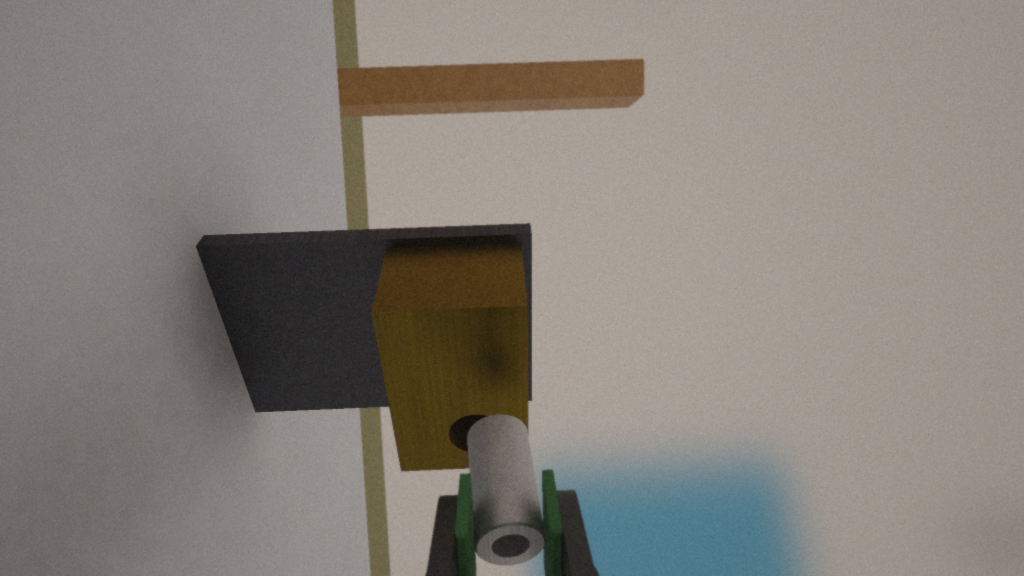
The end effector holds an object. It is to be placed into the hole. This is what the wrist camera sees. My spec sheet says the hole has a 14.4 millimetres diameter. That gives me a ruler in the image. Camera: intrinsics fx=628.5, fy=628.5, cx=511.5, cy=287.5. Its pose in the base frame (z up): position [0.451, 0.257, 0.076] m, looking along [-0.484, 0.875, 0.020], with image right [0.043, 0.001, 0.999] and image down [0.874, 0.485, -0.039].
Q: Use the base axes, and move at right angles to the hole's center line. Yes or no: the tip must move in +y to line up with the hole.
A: yes

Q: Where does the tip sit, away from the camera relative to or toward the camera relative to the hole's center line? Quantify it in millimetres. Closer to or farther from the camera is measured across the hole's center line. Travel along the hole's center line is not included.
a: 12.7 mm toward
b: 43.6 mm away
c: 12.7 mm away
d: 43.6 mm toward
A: a

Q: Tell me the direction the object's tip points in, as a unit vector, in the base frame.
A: [-0.90, 0.44, -0.07]

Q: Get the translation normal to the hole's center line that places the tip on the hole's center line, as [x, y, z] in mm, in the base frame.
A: [5.5, 11.2, -5.6]

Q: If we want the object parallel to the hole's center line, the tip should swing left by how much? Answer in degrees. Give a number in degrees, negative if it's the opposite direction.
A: -4

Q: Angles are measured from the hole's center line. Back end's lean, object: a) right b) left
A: a

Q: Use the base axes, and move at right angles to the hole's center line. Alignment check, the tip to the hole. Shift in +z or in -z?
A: -z

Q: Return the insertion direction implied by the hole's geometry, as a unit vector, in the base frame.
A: [-0.90, 0.44, 0.00]
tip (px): [497, 436]
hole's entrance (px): [476, 434]
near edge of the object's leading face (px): [497, 414]
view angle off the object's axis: 48°
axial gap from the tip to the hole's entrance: 12.2 mm
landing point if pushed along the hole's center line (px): [496, 398]
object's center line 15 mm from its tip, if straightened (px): [498, 489]
